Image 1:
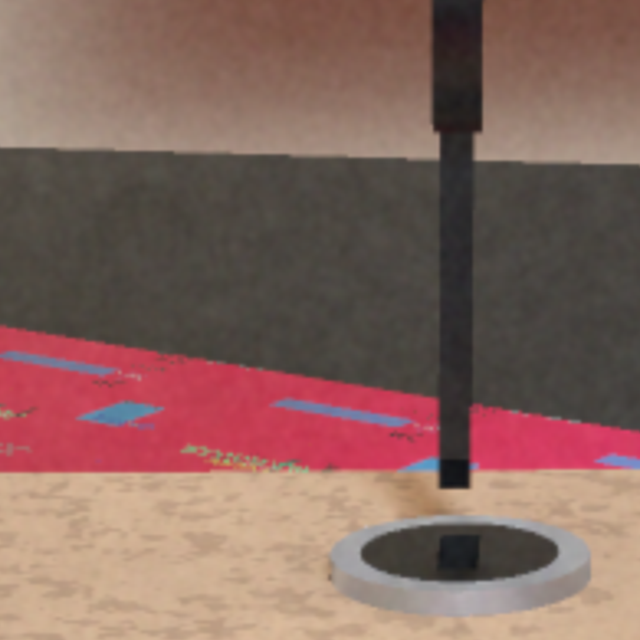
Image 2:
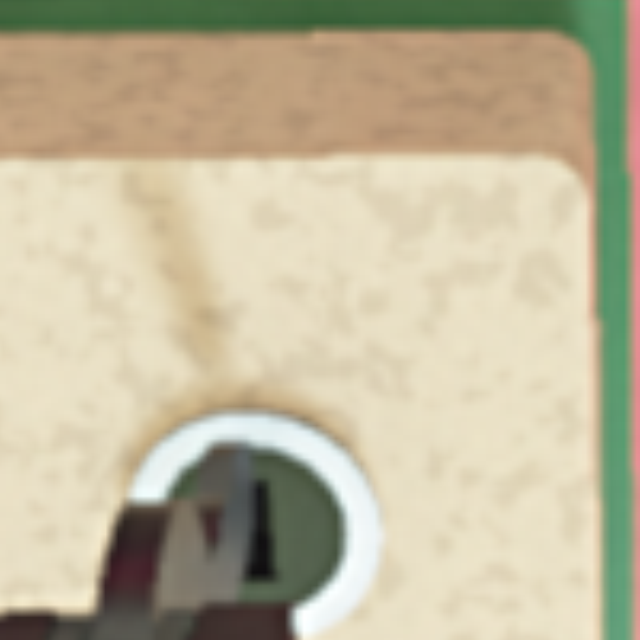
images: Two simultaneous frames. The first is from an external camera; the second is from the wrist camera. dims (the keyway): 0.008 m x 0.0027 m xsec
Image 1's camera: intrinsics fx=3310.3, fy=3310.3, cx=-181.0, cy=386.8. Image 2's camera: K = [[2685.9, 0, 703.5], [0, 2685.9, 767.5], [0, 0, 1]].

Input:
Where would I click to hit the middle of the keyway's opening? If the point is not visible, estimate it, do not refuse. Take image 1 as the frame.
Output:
[459, 552]

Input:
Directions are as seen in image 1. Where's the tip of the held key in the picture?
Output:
[454, 484]

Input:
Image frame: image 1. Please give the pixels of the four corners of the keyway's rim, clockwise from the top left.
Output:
[441, 534], [480, 534], [477, 569], [436, 569]

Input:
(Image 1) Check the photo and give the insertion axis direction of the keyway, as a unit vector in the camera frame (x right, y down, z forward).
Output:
[0.07, 0.97, 0.24]

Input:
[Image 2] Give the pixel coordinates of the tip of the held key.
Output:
[234, 455]

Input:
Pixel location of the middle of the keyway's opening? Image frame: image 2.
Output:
[254, 531]

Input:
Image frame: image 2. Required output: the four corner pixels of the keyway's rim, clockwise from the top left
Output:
[229, 479], [269, 479], [277, 582], [239, 582]

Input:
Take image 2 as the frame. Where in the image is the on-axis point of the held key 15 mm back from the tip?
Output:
[211, 551]

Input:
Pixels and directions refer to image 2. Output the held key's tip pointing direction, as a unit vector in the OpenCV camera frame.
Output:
[-0.05, -0.51, 0.86]

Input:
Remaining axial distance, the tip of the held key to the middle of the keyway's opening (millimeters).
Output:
3 mm

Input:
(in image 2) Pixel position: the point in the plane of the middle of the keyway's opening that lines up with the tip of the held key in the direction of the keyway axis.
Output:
[239, 439]

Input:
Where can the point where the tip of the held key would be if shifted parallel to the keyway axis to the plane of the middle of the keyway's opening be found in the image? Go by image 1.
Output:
[455, 522]

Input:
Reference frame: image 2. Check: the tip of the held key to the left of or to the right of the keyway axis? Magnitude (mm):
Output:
Left, 3 mm

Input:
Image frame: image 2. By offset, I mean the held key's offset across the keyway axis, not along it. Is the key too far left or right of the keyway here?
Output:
left

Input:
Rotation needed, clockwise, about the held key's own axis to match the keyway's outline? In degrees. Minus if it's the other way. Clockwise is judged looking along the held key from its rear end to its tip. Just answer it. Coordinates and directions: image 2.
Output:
1.5

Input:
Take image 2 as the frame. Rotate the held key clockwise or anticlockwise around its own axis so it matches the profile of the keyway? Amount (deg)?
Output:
Clockwise, 1.5°

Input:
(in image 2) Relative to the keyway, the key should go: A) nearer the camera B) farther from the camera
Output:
B

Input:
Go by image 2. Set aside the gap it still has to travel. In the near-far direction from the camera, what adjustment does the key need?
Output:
Move it farther from the camera.

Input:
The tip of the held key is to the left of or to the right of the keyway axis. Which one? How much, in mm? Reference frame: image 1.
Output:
0 mm
